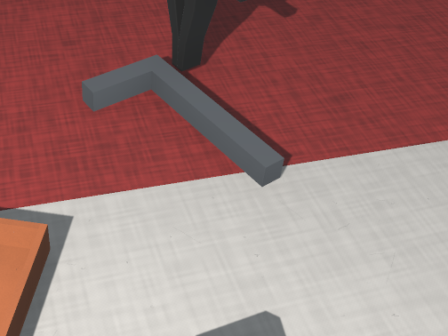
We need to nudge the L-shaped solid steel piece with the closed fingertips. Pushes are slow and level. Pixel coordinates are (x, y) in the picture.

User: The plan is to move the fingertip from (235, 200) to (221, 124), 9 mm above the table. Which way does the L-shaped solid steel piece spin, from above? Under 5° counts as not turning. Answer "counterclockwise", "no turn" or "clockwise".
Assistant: counterclockwise
